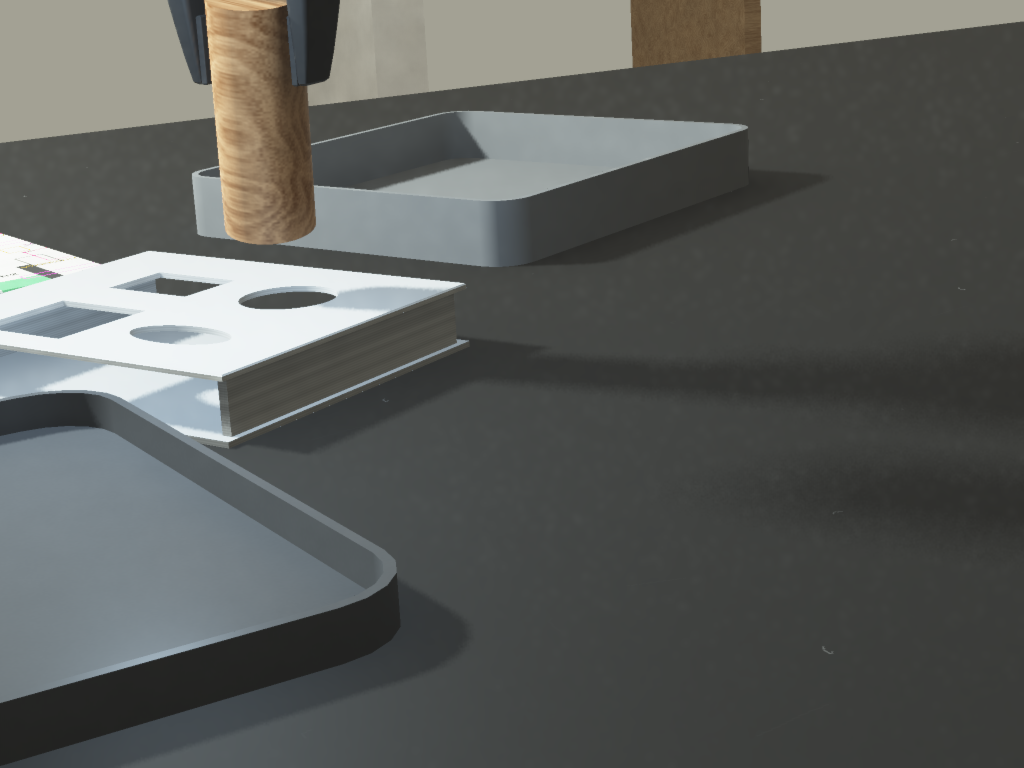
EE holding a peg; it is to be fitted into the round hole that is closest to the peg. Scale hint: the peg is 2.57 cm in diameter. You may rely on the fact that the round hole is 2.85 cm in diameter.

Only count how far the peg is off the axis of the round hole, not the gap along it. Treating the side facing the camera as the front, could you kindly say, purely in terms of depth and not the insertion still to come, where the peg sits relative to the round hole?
Behind it
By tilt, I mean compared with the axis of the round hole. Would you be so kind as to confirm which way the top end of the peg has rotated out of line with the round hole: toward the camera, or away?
Toward
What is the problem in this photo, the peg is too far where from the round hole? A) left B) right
A
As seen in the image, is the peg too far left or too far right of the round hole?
Too far left
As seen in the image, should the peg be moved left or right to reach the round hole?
Right
